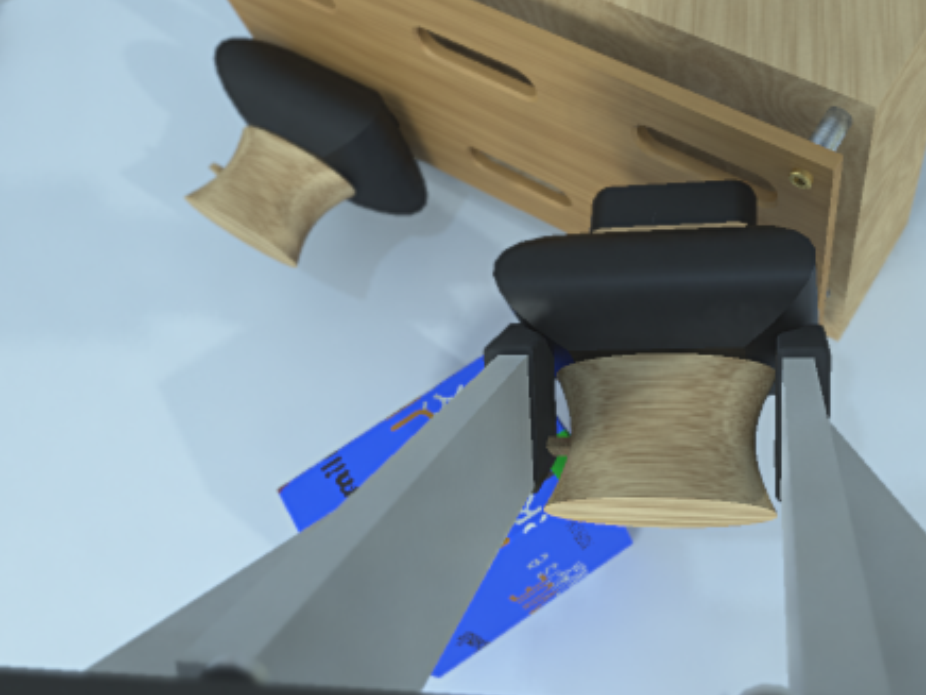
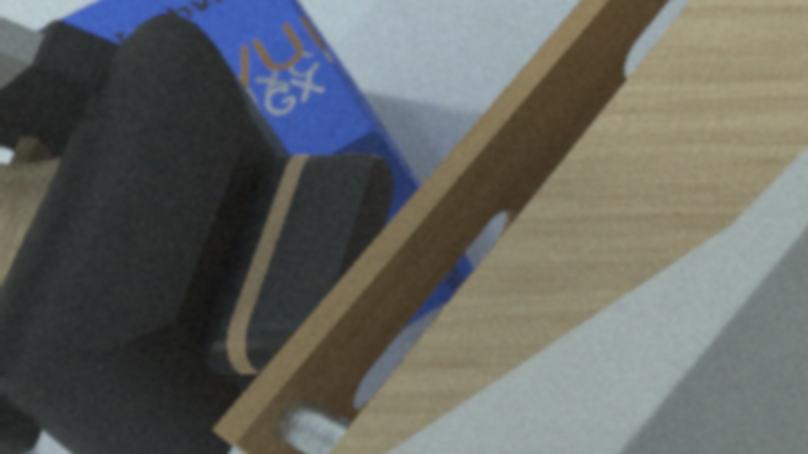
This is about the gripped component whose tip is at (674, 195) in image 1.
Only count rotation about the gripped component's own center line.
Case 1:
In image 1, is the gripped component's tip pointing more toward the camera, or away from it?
Away
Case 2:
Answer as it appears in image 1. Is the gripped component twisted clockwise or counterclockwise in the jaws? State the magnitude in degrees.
4 degrees counterclockwise
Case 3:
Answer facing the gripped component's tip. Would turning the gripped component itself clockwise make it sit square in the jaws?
No
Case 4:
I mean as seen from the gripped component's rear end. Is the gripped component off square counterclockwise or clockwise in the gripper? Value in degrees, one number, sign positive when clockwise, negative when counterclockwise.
-4
